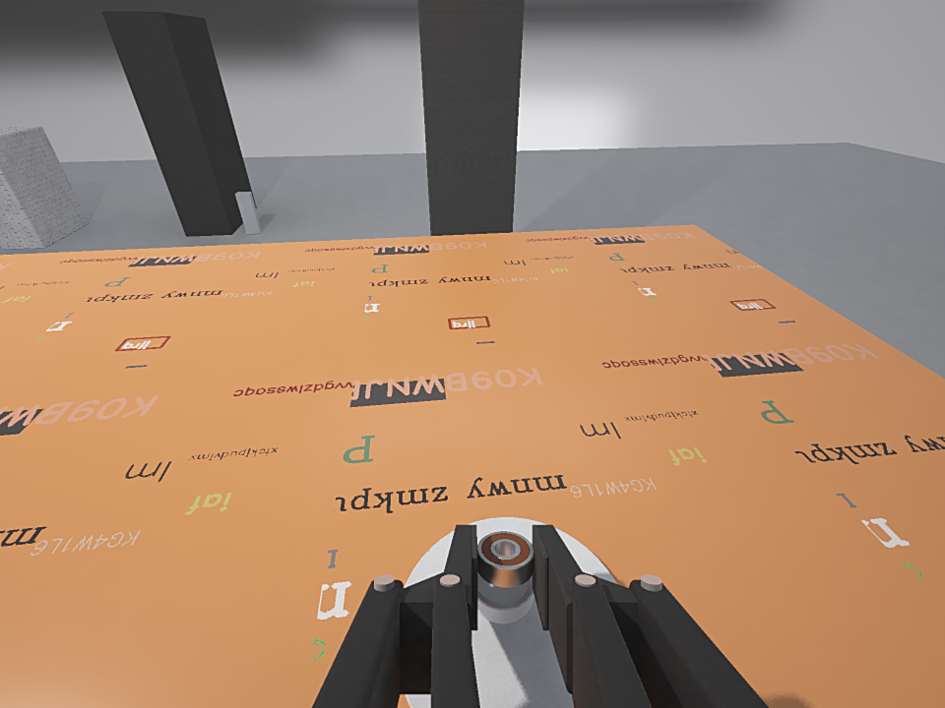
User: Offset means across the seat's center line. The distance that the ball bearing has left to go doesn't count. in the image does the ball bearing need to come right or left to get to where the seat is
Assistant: left
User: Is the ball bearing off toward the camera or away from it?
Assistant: toward
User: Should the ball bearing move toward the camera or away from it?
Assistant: away
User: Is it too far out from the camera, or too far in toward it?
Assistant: Too far in toward the camera, 2.0 mm.
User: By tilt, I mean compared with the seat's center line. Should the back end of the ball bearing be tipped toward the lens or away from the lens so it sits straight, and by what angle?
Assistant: Toward the lens, 20°
